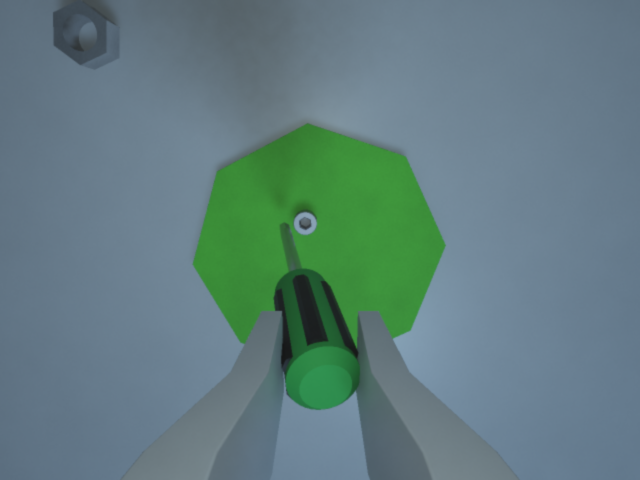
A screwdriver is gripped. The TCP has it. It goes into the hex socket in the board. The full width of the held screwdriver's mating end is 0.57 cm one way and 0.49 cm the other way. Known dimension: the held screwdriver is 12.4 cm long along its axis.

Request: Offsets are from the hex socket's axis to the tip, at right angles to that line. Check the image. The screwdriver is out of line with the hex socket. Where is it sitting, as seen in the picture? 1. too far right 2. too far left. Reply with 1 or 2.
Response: 2
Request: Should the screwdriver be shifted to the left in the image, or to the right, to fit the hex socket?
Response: It should be shifted to the right.
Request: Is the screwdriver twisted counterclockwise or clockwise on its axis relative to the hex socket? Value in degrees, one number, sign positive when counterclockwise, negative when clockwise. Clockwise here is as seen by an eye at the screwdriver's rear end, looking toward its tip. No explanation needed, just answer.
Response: -4
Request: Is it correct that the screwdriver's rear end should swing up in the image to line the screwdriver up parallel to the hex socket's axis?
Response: Yes
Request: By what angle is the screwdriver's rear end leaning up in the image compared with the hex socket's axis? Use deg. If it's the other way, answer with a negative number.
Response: -6
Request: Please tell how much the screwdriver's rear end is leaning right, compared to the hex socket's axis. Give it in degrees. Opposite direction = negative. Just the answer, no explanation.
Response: +9
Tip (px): (284, 227)
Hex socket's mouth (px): (305, 223)
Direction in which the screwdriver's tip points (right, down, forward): [-0.16, -0.34, 0.93]
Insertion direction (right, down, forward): [0.00, -0.24, 0.97]
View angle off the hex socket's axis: 12°
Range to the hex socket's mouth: 22.1 cm
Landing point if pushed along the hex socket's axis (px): (285, 223)
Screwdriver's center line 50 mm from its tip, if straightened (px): (273, 252)
